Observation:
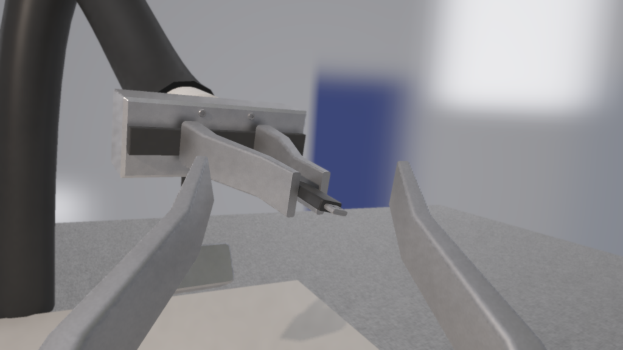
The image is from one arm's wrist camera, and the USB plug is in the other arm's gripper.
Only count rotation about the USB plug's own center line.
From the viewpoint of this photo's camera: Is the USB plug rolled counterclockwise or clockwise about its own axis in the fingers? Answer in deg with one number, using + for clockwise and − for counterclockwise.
13
